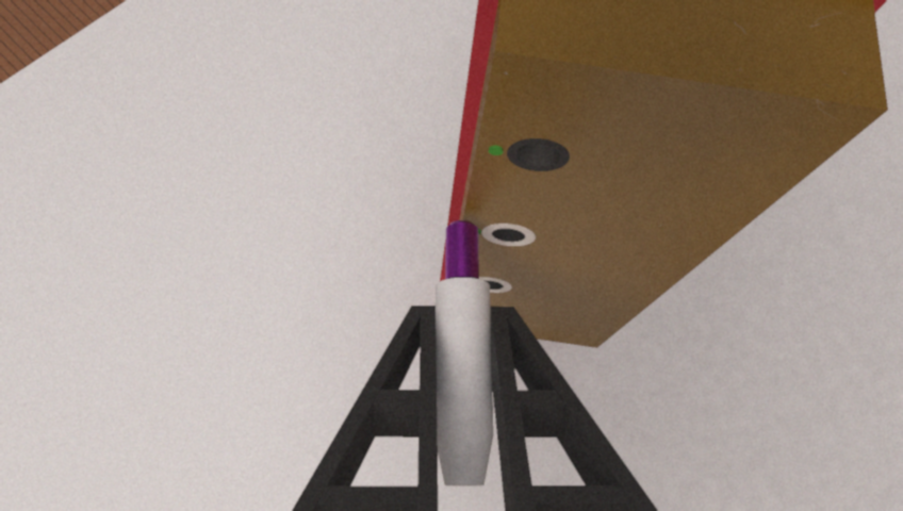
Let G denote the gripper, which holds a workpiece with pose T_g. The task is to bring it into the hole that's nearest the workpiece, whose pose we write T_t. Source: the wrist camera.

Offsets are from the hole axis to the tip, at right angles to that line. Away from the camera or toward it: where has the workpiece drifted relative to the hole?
Toward it
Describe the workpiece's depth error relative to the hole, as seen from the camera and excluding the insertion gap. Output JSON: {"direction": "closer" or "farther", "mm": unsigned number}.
{"direction": "closer", "mm": 5.4}
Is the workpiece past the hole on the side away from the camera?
No
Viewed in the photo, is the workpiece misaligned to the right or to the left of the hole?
Left
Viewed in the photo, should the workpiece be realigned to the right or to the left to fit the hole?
Right
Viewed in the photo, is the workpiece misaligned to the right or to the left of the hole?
Left
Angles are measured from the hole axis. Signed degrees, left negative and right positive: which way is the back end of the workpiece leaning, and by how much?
+7.8°
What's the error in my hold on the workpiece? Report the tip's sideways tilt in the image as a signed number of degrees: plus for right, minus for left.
-7.8°
